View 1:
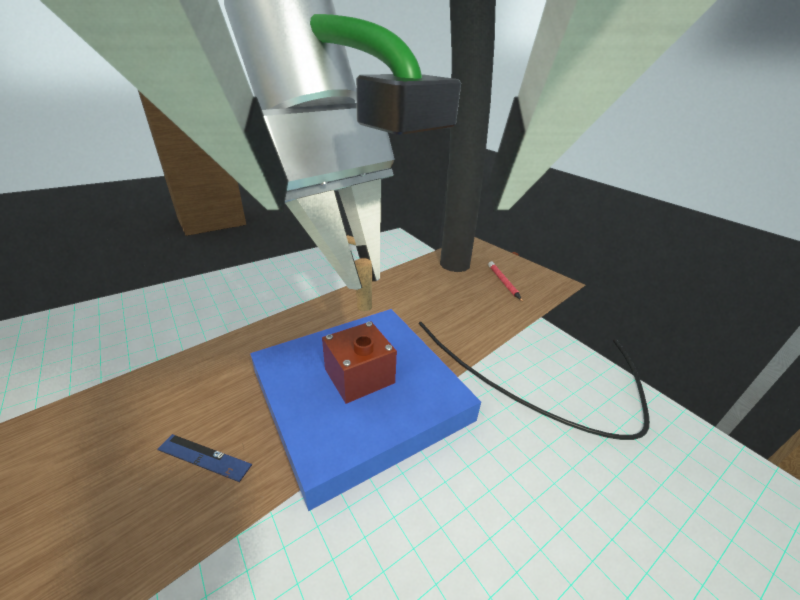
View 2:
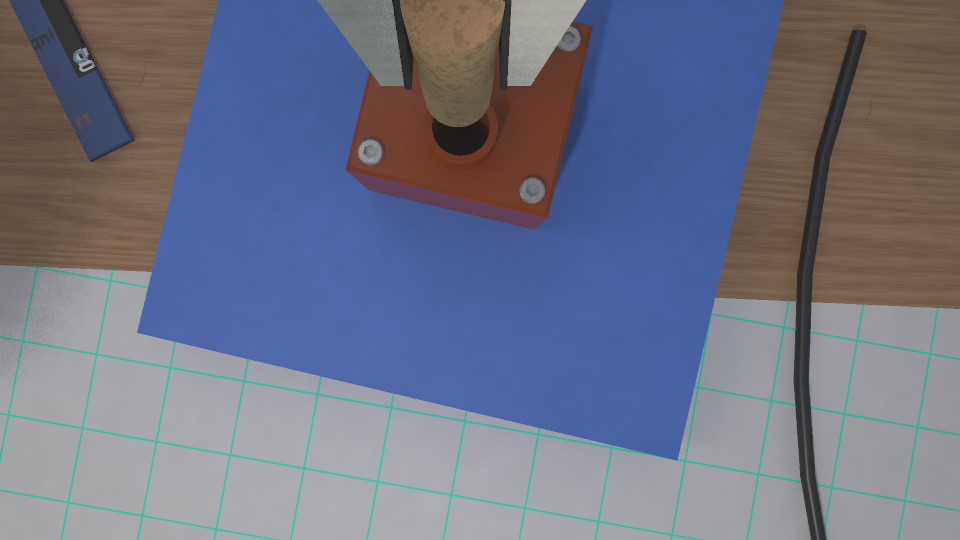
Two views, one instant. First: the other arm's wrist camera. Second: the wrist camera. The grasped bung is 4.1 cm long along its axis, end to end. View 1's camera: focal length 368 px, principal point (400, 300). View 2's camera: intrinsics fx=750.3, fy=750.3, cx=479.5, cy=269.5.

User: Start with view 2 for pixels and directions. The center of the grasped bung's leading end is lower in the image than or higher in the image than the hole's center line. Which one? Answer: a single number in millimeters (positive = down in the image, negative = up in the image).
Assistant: 1.9

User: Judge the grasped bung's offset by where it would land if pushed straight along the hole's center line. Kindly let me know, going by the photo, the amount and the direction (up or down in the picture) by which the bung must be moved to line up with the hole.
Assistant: Up, 1.9 mm

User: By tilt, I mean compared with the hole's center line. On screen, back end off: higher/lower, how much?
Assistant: Higher, 3°

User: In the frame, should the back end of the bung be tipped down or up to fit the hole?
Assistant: down

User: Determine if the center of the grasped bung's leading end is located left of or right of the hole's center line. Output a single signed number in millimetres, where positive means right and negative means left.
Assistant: 0.1
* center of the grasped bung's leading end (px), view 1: (364, 307)
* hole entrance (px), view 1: (363, 341)
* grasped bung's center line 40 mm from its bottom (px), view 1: (362, 263)
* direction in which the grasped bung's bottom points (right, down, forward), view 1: [-0.01, 0.85, 0.53]
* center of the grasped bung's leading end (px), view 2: (457, 94)
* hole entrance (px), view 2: (460, 126)
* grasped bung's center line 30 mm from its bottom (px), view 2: (454, 32)
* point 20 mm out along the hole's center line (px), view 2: (459, 107)
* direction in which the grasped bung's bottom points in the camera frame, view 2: [-0.01, 0.07, 1.00]
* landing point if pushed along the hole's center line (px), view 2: (461, 135)
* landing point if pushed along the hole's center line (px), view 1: (365, 342)

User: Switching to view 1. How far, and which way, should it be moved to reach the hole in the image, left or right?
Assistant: 1.3 mm left
